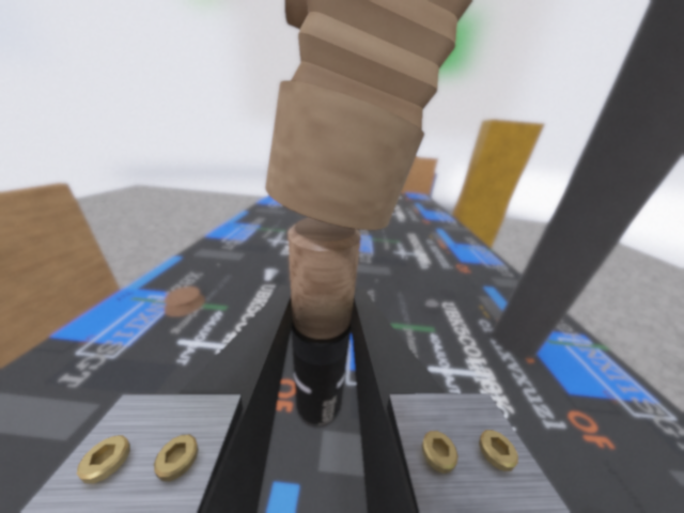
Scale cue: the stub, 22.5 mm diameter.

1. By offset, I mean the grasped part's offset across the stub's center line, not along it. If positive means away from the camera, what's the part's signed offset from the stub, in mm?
-3.4 mm
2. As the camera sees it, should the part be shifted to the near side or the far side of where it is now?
the far side
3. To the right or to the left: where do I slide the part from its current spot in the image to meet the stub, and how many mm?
To the left, 0.8 mm
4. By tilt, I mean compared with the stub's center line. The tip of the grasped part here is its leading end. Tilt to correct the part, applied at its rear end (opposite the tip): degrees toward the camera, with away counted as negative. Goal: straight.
3.6°
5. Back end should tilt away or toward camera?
toward
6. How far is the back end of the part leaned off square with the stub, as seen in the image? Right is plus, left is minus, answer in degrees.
12.8°
